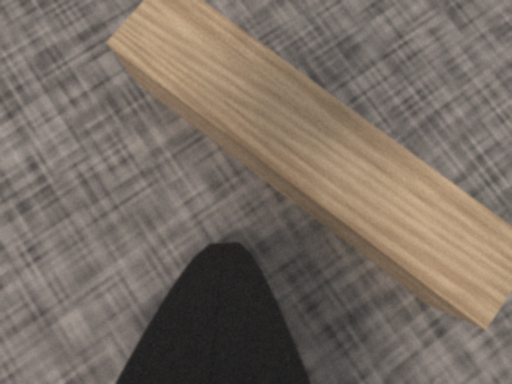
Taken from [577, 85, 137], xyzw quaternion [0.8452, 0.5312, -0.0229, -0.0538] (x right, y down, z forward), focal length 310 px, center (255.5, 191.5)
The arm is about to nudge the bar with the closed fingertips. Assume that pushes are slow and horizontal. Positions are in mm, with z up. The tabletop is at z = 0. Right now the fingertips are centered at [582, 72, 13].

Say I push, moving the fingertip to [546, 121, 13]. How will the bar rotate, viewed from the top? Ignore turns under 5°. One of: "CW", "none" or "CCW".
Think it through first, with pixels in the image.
The push goes from [226, 253] to [297, 122].
In the image, it goes mostly up.
The center of mass is at [308, 153].
The push's line passes left of the center of mass.
Pushing up, left of the center of mass, turns it clockwise.
Answer: CW
